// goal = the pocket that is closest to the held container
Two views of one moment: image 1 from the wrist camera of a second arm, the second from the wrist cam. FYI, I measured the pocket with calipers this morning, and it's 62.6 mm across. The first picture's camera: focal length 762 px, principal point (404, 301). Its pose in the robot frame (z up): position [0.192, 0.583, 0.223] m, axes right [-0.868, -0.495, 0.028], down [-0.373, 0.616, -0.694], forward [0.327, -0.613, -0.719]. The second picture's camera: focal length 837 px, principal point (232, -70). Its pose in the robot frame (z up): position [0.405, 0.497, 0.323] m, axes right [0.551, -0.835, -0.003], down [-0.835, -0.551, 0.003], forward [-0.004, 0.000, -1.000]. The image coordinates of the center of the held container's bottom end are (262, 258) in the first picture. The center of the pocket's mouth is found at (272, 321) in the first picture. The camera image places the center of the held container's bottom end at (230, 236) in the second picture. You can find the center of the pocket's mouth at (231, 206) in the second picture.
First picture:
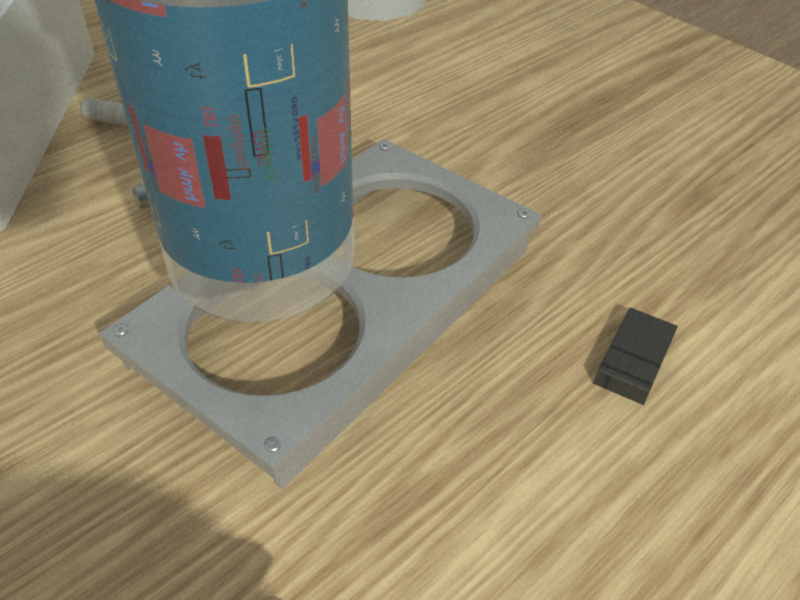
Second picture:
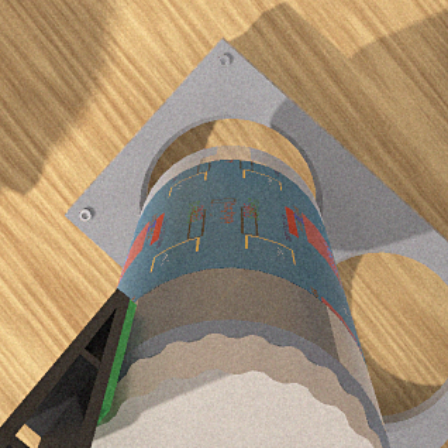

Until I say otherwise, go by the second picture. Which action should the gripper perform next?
It's lined up and straight, so guide it straight in.
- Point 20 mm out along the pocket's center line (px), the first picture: (267, 281)
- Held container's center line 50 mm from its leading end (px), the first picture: (244, 128)
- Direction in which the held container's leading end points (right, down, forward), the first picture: [-0.03, 0.70, 0.72]
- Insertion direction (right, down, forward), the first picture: [-0.03, 0.69, 0.72]
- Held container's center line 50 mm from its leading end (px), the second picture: (229, 305)
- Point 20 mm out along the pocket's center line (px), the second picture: (231, 225)
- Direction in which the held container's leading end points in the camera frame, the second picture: [0.00, 0.00, 1.00]
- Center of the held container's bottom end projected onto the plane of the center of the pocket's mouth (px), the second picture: (231, 205)
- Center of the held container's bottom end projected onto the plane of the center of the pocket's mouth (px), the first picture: (271, 321)
